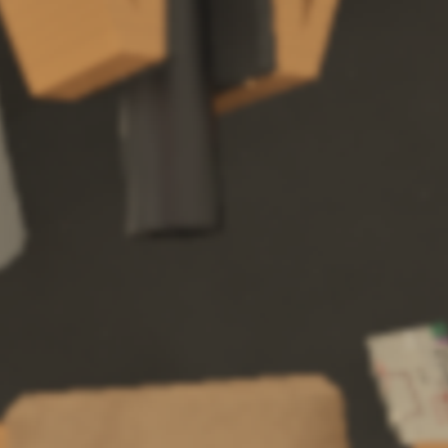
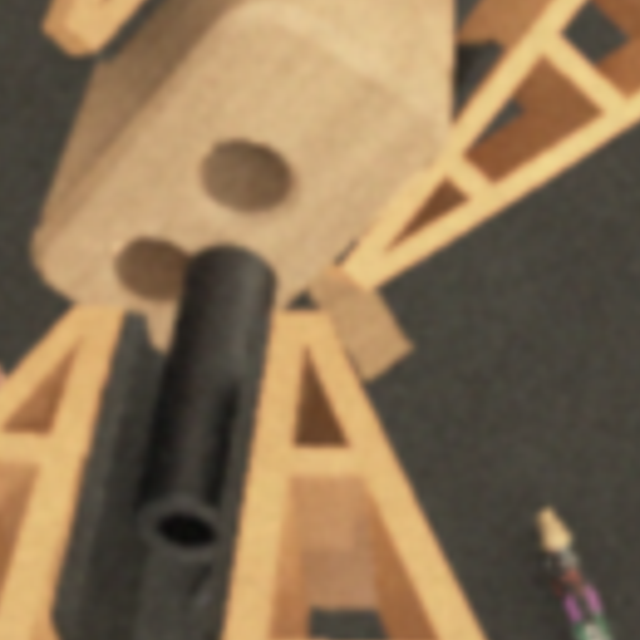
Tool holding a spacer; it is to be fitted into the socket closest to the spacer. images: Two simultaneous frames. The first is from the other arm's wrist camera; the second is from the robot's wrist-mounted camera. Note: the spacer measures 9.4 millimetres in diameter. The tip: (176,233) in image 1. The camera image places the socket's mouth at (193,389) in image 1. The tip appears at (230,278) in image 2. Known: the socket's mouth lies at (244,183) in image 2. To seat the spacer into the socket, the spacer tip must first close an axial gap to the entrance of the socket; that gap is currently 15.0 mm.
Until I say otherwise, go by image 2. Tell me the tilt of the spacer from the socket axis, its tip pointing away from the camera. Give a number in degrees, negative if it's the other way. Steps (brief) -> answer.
If it were straight, the spacer would be seen about 44° from end-on
It's seen about 44° from end-on
Its back end leans 44 - 44 = 0°
Final answer: 0
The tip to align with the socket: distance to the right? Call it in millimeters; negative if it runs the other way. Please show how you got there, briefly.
Tip at (230,278), socket at (244,183)
Gap along the axis ≈ 15.0 mm
Pushed straight in, it lands at (248,183)
Its miss has a component of 4.2 px to the right
Scale that way ≈ 9.26 px/mm
Offset = 4.2 / 9.26 = 0.5 mm
Final answer: -0.5
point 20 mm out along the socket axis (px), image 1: (176,182)
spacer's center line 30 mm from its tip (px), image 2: (189,516)
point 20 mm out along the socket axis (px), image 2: (219,313)
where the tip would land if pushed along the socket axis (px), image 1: (189,389)
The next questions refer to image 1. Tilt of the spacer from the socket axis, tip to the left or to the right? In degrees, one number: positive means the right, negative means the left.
0
